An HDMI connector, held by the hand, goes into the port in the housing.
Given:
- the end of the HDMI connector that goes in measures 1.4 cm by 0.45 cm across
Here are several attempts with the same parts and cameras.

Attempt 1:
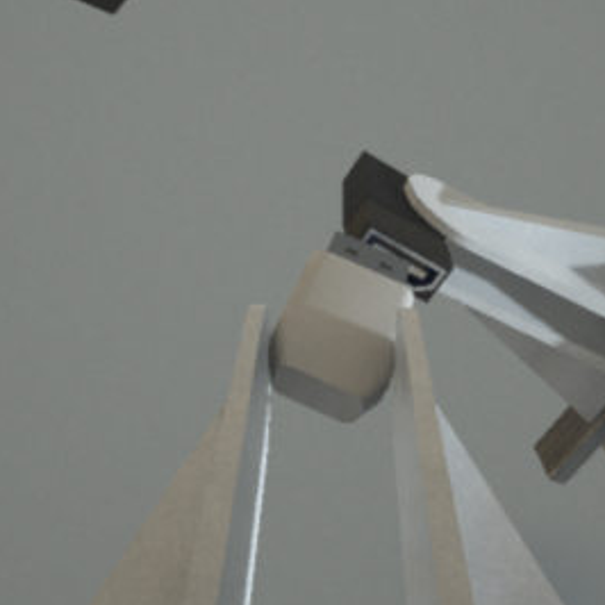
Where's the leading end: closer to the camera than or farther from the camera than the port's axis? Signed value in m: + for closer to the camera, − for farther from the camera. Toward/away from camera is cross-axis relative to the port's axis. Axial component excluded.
0.004
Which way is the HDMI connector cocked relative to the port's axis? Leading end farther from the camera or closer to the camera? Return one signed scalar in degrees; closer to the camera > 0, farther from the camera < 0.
4.3
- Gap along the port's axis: 0.002 m

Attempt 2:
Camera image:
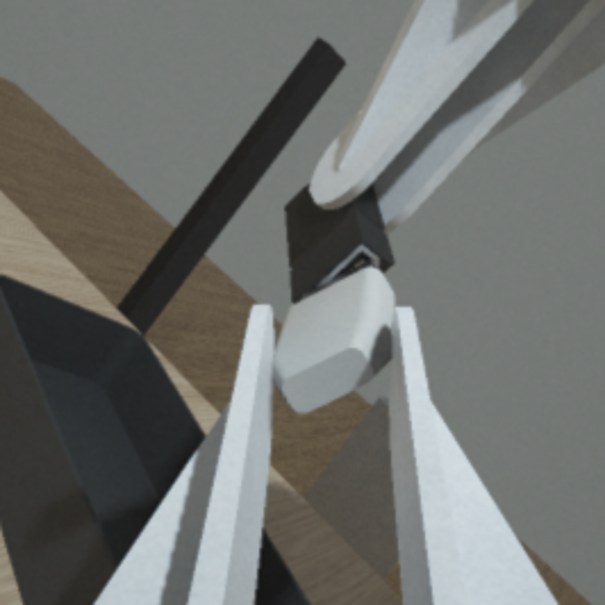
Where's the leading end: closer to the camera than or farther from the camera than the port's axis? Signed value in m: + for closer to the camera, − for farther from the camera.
0.000
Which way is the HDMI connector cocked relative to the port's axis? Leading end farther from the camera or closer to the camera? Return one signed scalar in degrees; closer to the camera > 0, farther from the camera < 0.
-15.5
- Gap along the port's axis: 0.001 m

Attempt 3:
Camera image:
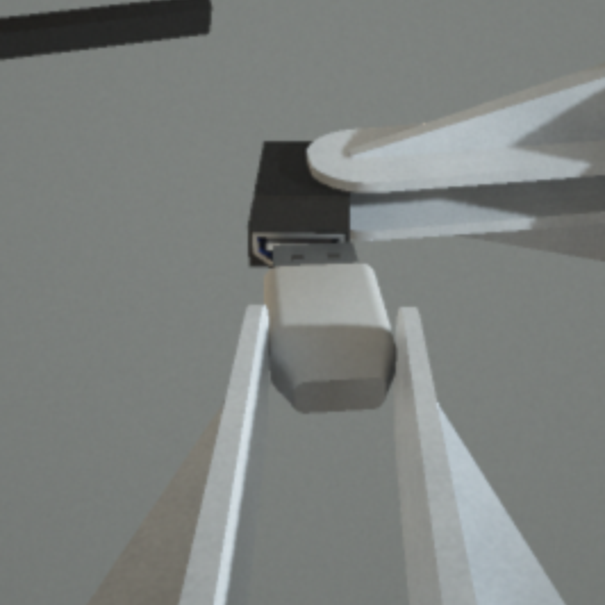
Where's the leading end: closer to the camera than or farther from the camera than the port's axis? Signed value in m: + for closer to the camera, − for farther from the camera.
0.000
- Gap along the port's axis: 0.001 m

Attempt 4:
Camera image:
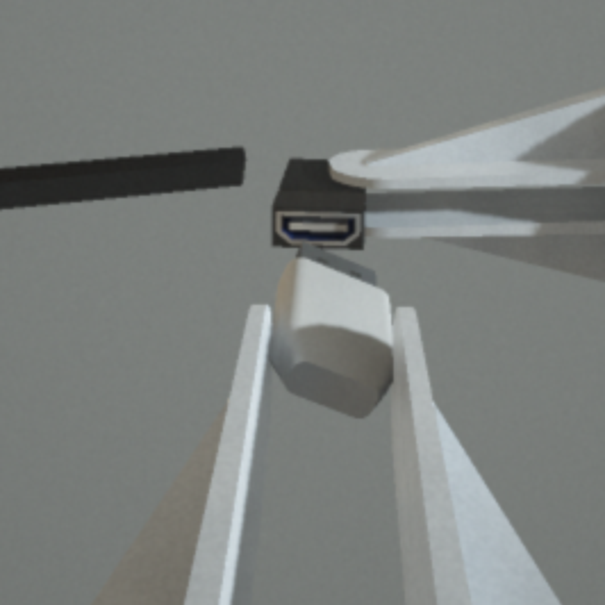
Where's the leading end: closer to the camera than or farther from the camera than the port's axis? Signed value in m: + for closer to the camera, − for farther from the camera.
-0.001
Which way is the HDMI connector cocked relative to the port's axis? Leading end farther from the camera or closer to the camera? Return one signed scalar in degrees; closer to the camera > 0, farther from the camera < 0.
5.5
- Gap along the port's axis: 0.015 m

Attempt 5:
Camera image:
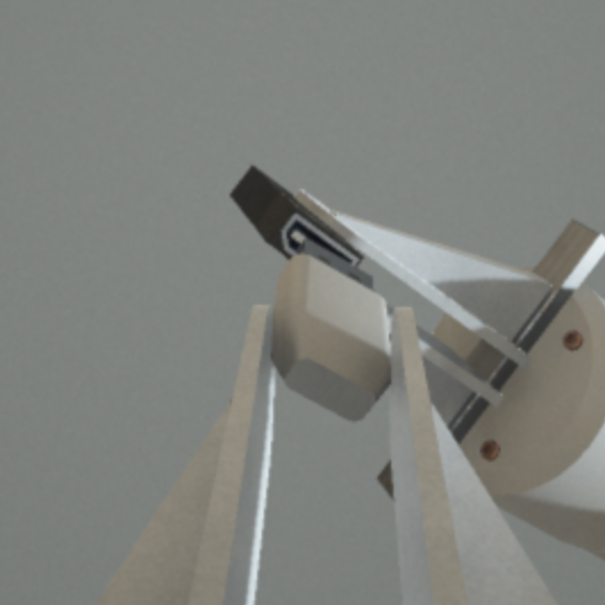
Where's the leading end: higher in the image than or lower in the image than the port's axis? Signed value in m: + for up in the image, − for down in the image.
0.000
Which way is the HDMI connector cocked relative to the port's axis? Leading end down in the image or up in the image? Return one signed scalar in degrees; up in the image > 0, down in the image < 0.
8.6
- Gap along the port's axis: 0.009 m

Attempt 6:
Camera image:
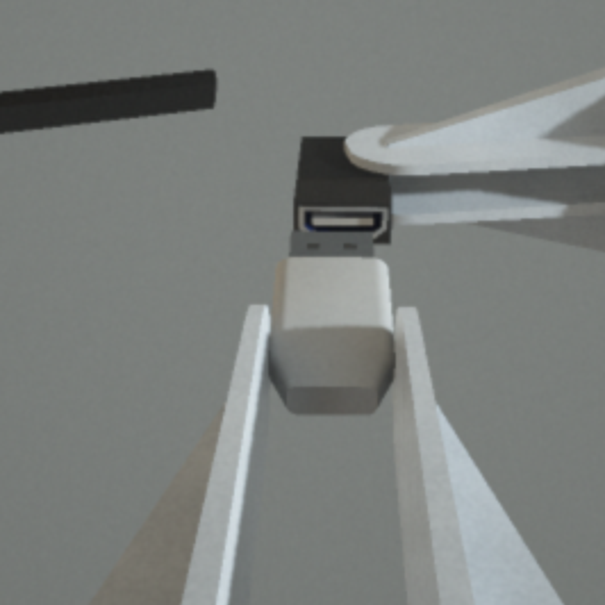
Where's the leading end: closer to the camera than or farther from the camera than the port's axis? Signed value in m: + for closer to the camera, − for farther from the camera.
0.001
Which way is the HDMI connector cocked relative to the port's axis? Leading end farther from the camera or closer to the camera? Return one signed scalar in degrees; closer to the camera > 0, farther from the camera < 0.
11.6
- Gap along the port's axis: 0.008 m

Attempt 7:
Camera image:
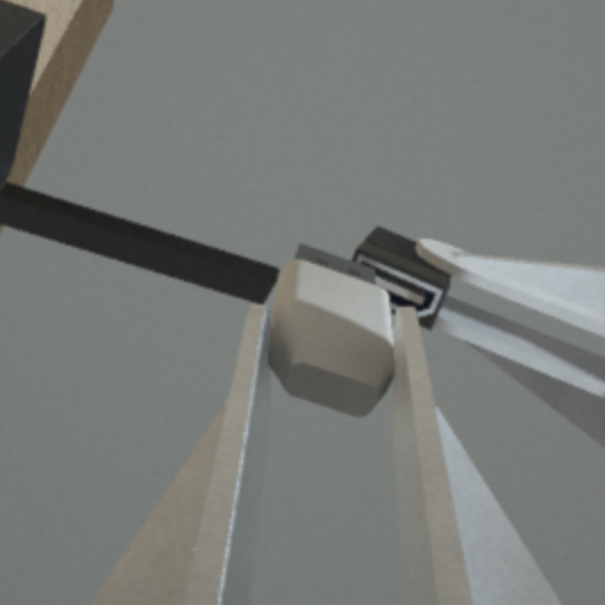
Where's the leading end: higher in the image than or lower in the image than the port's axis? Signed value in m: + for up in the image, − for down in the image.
0.005
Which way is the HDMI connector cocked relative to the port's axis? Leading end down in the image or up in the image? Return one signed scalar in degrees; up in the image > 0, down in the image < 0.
19.2
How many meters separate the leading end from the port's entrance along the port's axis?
Hard to tell when looking along the axis: roughly 0.000 to 0.008 m. A side view would help.
